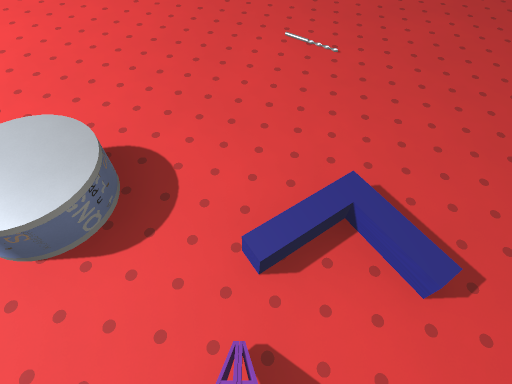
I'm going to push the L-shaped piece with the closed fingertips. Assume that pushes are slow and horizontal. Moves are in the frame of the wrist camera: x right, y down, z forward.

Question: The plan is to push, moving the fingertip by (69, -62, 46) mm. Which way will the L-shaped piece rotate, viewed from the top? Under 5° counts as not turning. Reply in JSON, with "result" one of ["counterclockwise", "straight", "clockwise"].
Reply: {"result": "straight"}
